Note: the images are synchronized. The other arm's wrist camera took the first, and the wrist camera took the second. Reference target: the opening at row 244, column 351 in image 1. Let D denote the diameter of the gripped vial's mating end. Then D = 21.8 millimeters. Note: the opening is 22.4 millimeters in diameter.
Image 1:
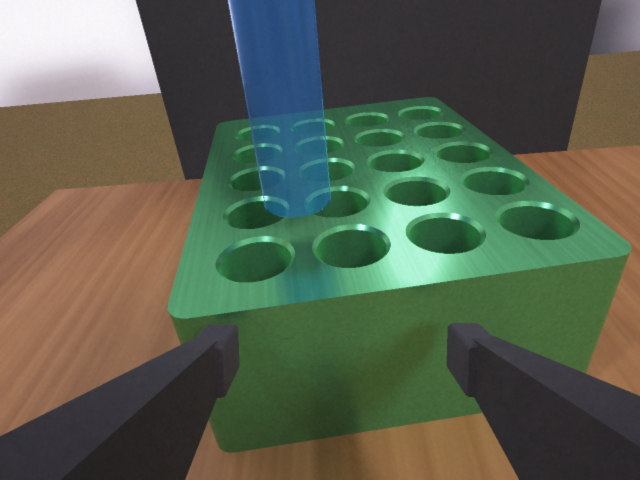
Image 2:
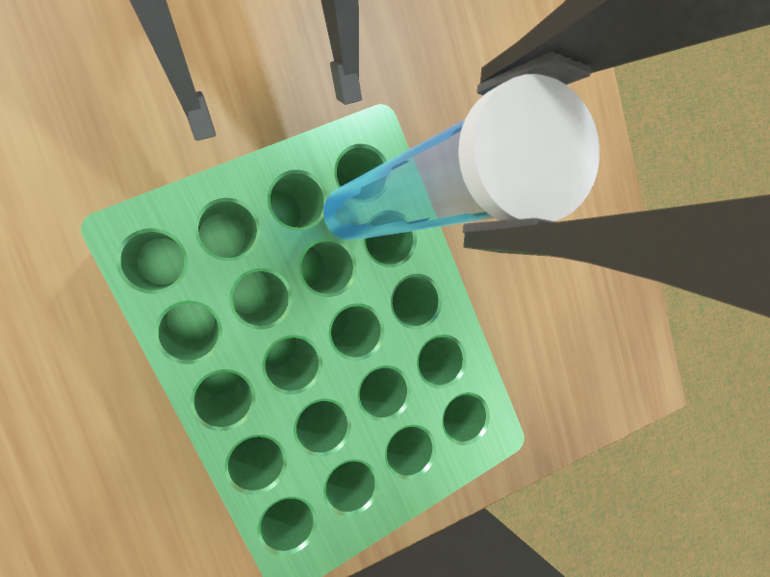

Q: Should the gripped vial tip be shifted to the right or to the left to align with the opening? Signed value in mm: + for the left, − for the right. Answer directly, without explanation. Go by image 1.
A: -15.8
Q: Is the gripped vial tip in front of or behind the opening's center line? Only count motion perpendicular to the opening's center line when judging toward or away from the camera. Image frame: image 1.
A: Behind
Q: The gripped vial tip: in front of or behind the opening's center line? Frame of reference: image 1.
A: Behind
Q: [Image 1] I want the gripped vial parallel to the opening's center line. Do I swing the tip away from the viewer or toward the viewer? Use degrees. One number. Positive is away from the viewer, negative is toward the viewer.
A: 0
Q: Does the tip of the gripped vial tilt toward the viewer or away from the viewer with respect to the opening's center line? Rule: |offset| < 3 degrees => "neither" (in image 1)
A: neither
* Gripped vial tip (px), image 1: [297, 202]
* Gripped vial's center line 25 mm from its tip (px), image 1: [288, 128]
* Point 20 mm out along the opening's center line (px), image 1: [347, 187]
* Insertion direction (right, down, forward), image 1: [0.09, 0.84, 0.54]
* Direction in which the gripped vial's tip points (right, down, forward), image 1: [0.09, 0.84, 0.54]
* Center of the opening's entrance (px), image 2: [298, 200]
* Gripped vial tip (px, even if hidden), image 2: [349, 213]
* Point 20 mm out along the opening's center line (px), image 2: [307, 194]
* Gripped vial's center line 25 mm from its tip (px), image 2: [367, 207]
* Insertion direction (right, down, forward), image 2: [-0.33, -0.04, 0.94]
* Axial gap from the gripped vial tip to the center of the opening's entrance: 10.5 mm
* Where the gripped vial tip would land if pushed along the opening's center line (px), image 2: [342, 215]
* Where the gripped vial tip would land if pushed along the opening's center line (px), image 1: [301, 229]
